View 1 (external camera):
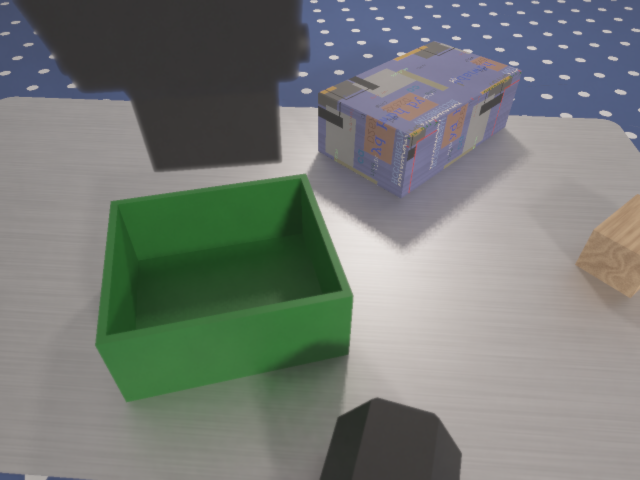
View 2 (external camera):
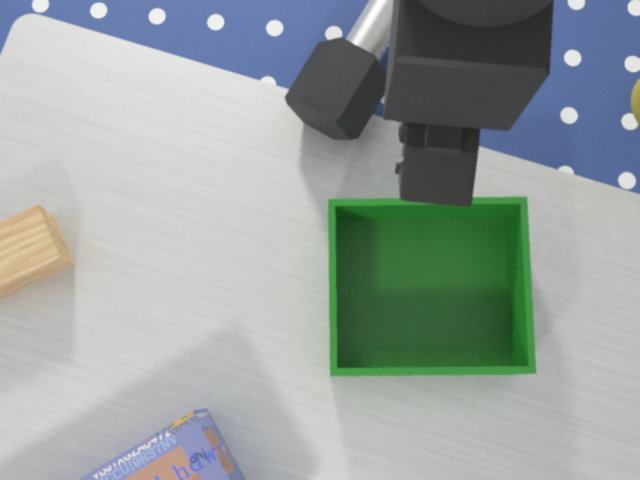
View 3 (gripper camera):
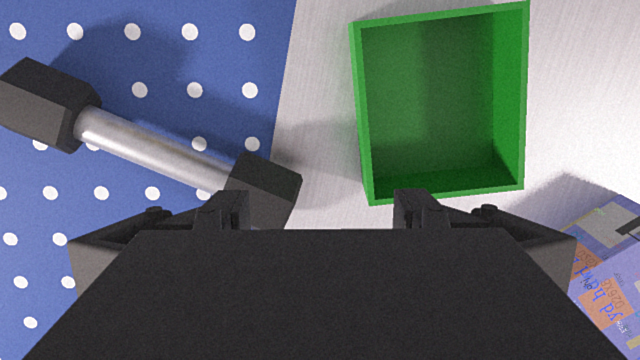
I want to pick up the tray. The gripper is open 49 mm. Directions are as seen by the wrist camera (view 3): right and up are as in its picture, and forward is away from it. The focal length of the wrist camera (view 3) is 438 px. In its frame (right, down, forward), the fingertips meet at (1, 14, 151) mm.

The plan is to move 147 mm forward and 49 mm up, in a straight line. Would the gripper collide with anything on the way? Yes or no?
Yes

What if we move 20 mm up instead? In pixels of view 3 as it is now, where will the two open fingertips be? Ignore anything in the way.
(250, 161) and (392, 160)

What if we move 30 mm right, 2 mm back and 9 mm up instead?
(337, 193) and (480, 192)

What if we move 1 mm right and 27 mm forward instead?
(263, 214) and (384, 213)

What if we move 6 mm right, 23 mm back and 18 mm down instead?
(258, 288) and (426, 287)

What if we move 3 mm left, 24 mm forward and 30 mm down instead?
(252, 289) and (374, 288)

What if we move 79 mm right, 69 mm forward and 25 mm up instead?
(428, 158) and (525, 158)

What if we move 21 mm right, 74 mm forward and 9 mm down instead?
(314, 223) and (409, 222)

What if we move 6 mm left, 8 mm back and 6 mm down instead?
(229, 239) and (379, 238)
